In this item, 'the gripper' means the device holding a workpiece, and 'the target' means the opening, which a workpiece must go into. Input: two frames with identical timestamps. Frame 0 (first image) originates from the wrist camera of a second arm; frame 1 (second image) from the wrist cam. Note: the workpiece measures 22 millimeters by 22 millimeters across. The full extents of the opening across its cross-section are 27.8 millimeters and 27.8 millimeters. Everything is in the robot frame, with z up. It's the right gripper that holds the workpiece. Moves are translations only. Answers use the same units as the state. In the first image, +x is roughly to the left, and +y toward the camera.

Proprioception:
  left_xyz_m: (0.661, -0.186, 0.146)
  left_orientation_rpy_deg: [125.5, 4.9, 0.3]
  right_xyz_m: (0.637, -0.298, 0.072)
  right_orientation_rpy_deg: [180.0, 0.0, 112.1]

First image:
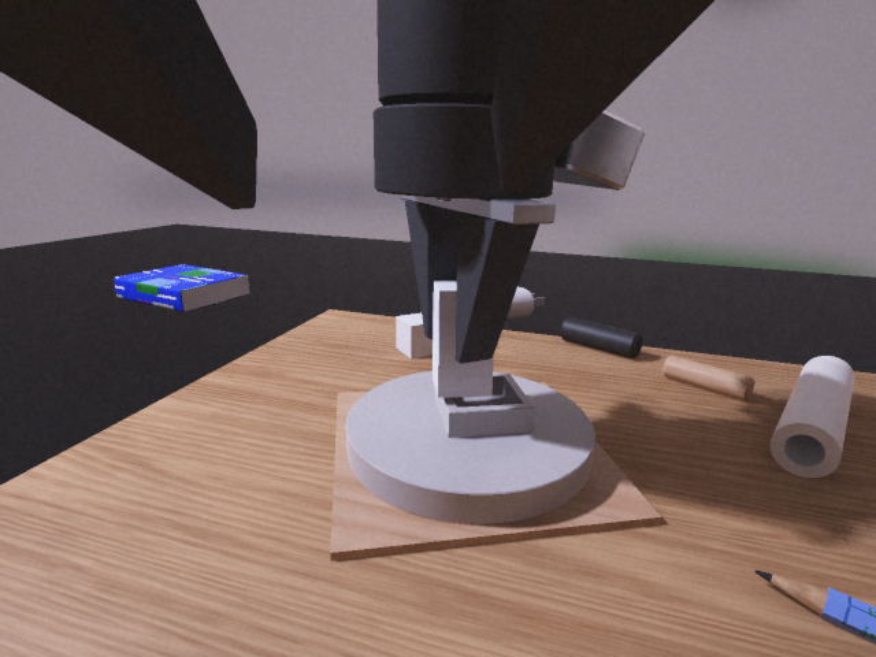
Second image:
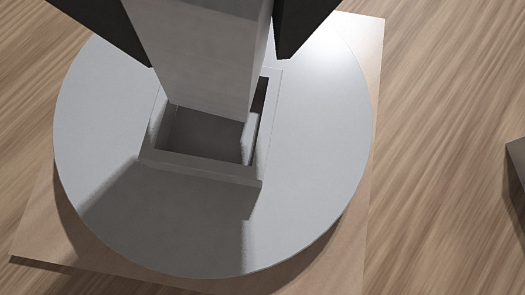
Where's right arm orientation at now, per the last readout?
[180.0, 0.0, 112.1]
